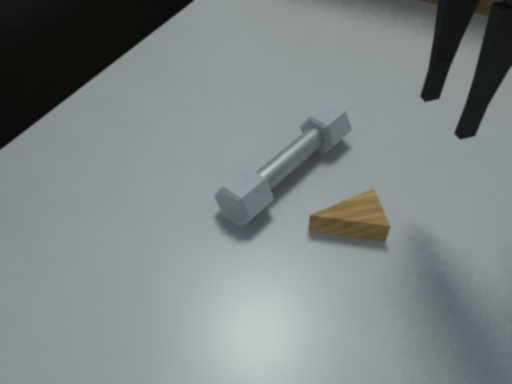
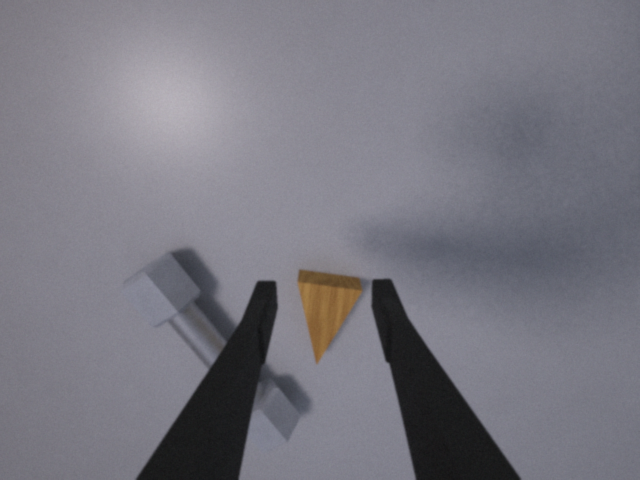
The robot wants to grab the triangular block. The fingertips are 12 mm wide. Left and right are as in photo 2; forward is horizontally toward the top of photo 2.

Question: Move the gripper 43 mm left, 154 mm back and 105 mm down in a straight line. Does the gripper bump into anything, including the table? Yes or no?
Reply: Yes
